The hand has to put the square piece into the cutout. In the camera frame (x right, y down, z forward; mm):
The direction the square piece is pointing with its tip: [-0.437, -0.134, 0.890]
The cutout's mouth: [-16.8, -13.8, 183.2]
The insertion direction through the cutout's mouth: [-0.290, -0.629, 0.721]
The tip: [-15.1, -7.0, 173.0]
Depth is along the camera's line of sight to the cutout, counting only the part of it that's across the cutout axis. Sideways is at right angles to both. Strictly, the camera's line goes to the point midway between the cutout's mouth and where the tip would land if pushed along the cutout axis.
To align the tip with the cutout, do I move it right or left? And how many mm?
right, 1.5 mm
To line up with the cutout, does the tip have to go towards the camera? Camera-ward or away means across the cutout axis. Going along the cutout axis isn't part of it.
no
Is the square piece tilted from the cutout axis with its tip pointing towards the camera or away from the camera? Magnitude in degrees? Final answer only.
away, 27 degrees
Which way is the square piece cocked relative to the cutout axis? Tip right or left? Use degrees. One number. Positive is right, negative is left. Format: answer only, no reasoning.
-18
